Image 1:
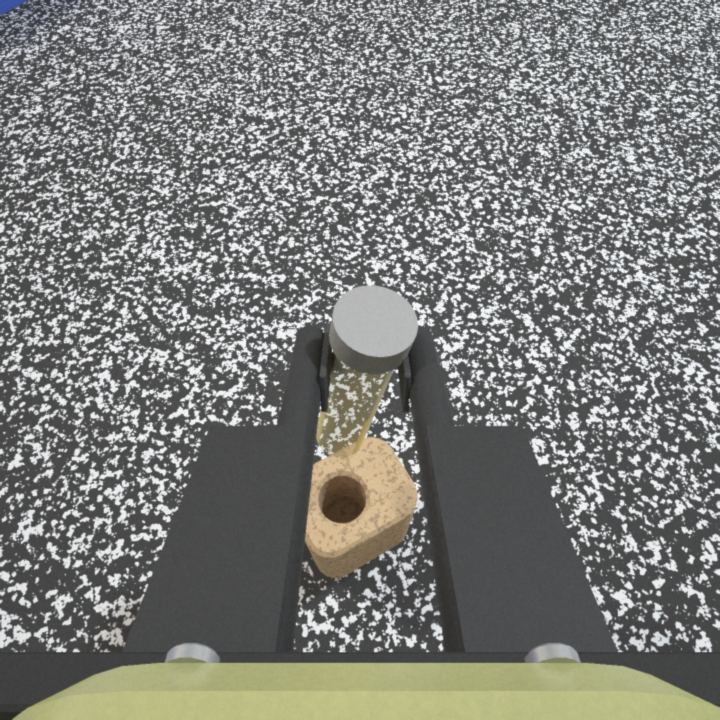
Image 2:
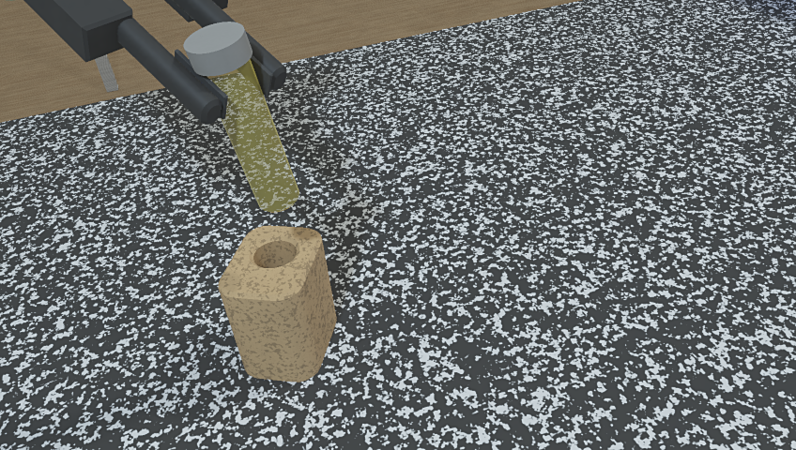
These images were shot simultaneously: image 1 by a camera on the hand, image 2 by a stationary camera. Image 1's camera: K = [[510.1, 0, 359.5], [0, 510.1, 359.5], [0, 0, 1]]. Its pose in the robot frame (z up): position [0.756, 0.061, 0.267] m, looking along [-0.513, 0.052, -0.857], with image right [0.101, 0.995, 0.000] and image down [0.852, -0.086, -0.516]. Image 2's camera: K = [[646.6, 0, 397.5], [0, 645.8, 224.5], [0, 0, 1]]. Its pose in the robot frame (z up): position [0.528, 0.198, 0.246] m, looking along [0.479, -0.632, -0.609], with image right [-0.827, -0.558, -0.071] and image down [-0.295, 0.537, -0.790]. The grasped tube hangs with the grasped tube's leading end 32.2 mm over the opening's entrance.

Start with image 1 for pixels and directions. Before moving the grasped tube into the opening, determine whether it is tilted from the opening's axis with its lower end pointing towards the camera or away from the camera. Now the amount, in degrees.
Away, 1.3 degrees
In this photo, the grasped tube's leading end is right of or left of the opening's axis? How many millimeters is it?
Right, 1.3 mm
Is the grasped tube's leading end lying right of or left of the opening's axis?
Right
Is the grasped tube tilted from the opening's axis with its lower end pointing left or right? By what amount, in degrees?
Left, 8.6 degrees
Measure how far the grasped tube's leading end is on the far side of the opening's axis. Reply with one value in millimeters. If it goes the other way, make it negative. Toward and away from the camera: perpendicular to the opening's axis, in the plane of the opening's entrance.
12.0
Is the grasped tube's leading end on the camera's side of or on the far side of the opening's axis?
Far side
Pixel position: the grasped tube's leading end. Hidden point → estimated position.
x=339, y=435
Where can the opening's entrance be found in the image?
x=342, y=497
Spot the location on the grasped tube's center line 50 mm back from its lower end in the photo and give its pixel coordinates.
x=362, y=362
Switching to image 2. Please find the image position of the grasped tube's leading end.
x=279, y=199
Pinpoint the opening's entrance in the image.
x=274, y=251
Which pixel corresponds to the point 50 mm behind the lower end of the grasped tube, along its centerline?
x=234, y=89
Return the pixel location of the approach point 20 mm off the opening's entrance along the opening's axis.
x=265, y=214
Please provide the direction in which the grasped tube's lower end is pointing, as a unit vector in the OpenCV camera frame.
[0.17, 0.71, 0.69]
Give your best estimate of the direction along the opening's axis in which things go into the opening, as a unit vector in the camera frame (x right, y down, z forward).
[0.07, 0.79, 0.61]
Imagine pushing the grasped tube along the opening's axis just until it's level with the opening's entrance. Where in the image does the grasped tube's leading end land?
x=293, y=262
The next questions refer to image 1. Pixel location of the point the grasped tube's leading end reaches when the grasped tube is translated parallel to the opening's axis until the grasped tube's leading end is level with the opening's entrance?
x=342, y=467
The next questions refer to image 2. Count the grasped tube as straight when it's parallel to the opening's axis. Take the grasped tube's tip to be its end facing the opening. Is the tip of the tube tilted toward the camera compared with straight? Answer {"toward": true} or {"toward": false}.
{"toward": false}
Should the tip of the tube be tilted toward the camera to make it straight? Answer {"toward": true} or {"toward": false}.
{"toward": true}
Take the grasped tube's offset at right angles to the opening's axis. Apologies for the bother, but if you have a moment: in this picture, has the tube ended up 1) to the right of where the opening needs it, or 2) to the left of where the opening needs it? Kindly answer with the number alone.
1
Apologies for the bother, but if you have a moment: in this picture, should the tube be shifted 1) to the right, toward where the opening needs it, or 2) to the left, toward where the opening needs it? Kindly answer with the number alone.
2
